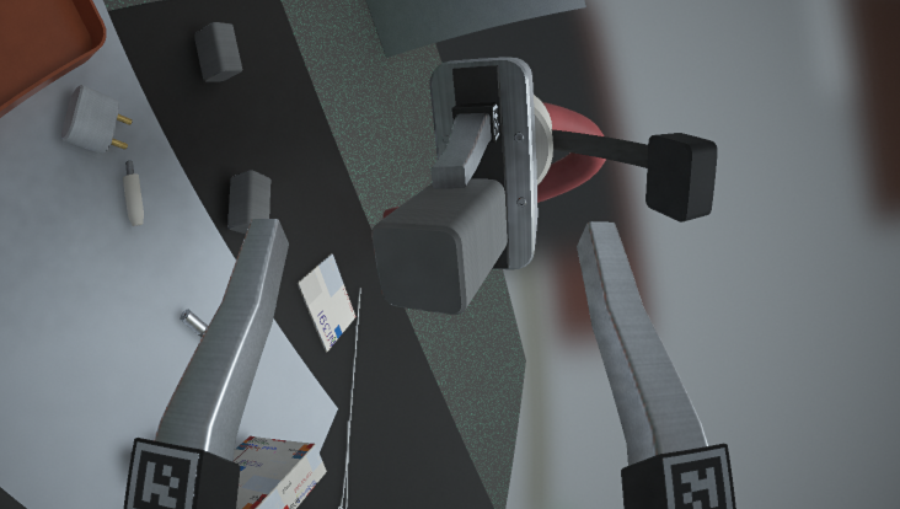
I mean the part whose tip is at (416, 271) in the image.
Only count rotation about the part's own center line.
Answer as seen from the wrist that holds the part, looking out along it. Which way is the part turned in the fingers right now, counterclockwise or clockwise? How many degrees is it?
0°
